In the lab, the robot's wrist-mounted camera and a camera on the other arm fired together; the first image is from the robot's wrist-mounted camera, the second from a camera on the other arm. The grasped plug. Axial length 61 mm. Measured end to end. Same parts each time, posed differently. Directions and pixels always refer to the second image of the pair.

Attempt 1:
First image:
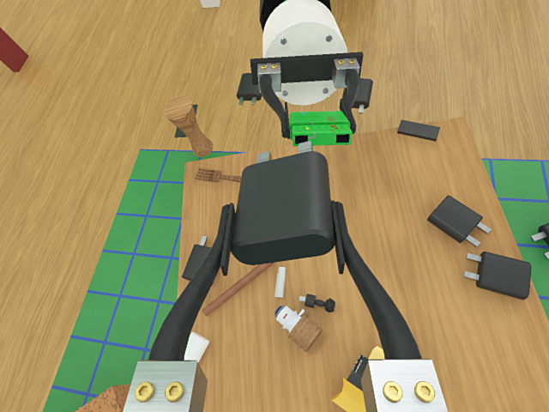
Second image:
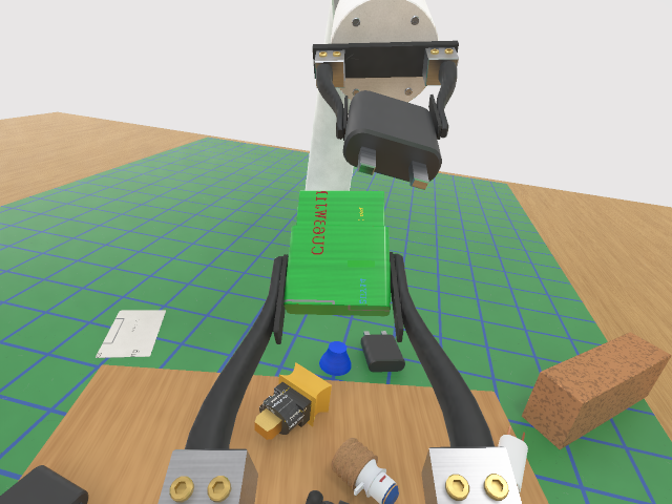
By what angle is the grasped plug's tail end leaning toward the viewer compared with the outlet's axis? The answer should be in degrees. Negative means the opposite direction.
-22
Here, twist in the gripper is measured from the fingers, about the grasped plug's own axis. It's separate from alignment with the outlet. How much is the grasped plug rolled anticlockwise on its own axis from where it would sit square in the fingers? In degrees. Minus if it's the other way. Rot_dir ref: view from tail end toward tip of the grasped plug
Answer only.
+17
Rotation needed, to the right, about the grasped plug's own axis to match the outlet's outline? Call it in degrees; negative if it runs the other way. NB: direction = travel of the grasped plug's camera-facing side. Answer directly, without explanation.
-16
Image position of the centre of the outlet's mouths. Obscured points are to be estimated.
(341, 195)

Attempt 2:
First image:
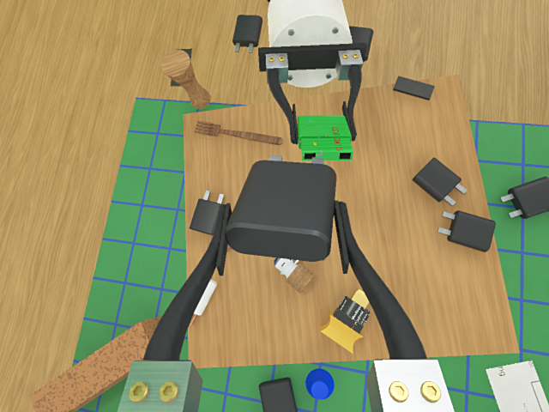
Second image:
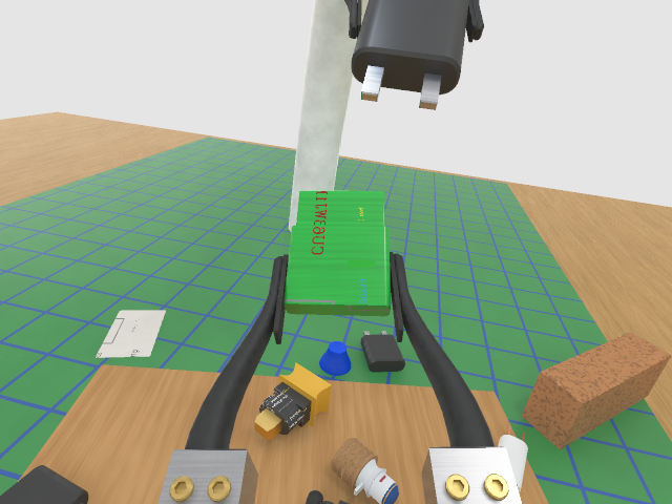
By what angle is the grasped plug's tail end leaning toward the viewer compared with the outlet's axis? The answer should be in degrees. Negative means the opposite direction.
0
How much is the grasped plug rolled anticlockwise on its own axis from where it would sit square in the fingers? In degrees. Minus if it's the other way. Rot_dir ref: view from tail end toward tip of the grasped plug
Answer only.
0
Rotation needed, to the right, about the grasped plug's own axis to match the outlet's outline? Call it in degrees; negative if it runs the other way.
-2
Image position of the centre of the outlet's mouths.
(341, 195)

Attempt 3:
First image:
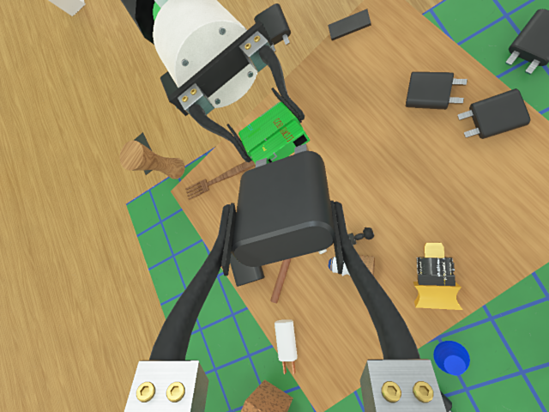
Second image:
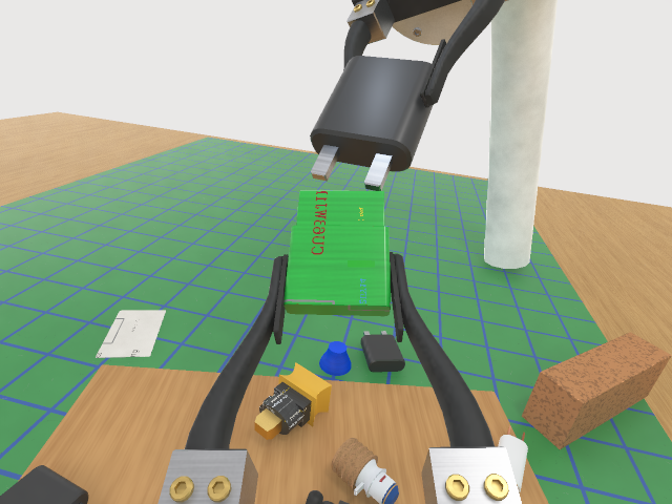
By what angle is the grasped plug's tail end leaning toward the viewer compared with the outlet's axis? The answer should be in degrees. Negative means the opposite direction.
+2
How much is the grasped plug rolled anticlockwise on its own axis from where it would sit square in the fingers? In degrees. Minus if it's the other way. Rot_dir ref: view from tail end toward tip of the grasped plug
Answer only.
+21
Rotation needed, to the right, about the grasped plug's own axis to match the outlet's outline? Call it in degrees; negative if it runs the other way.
+7
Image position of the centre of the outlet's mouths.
(341, 195)

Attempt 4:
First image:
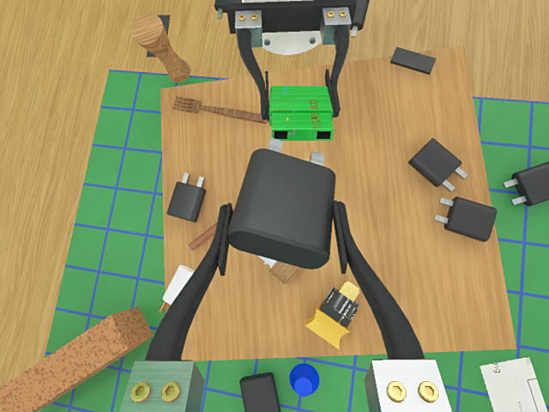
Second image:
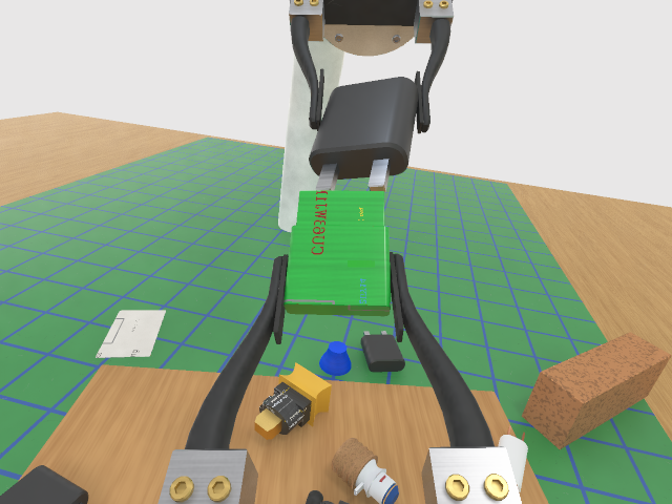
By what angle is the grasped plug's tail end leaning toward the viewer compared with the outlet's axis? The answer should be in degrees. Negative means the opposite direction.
-7
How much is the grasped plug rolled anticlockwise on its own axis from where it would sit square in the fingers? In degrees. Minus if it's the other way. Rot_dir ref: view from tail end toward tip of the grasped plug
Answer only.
-17
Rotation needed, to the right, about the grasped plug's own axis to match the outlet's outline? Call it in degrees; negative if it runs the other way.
+15
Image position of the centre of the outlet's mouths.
(341, 195)

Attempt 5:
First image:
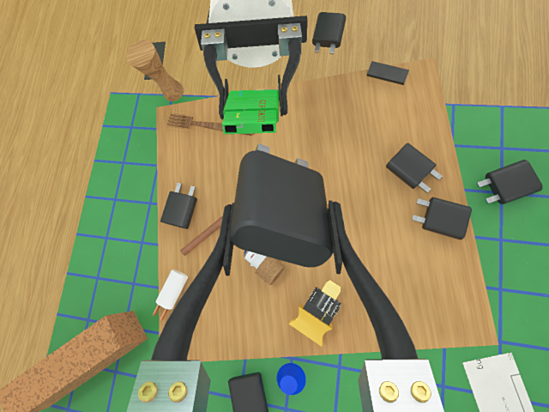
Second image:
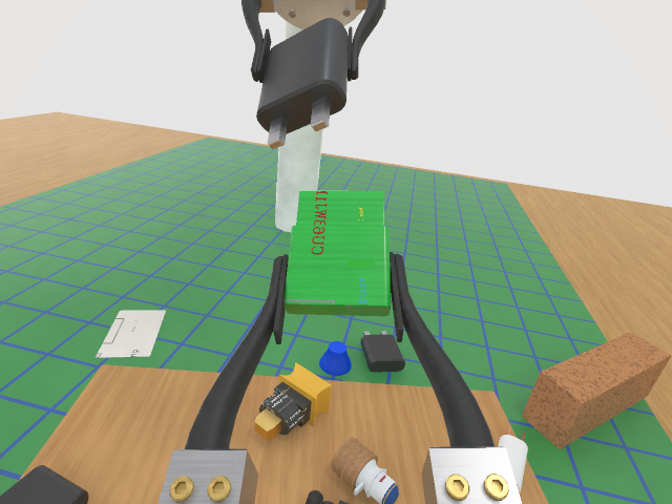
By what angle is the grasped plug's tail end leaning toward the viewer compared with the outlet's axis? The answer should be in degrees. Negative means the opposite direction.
-4
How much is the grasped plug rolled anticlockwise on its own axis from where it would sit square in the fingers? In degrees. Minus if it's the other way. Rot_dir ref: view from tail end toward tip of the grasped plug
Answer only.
-27
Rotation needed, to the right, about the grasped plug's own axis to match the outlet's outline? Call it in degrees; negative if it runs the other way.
+27
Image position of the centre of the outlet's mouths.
(341, 195)

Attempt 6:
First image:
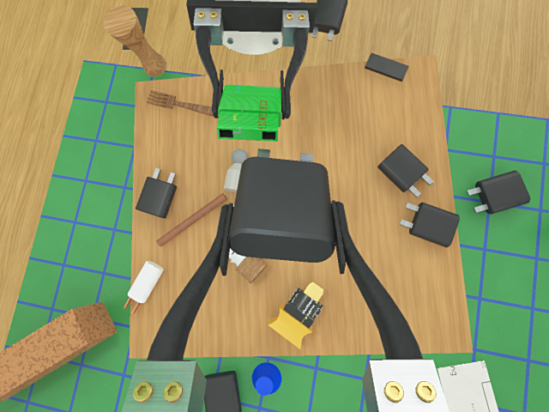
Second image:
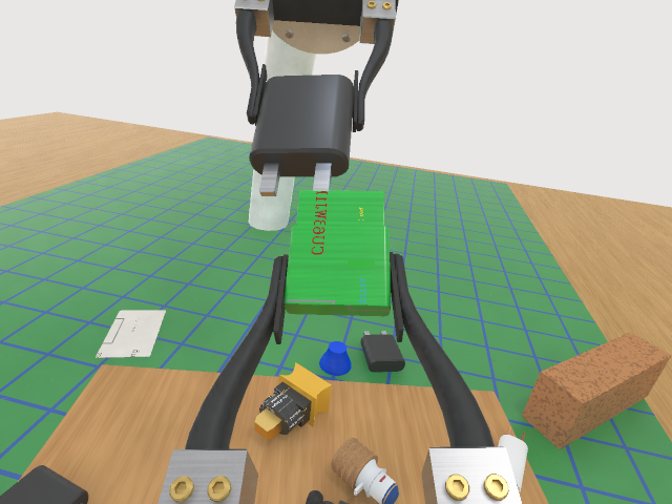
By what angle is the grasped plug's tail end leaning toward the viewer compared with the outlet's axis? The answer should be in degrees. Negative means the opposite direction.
-1
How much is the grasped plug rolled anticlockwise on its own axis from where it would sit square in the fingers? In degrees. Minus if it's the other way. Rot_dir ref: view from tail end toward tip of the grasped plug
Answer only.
-8
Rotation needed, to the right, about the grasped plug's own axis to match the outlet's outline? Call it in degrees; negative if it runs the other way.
+2
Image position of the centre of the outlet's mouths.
(341, 195)
